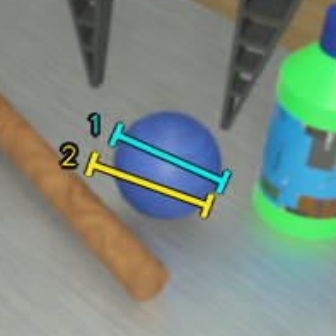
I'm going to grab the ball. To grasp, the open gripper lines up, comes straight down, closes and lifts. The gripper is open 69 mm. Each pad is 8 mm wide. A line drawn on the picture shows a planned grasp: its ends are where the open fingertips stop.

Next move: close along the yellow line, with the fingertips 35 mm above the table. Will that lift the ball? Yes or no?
No
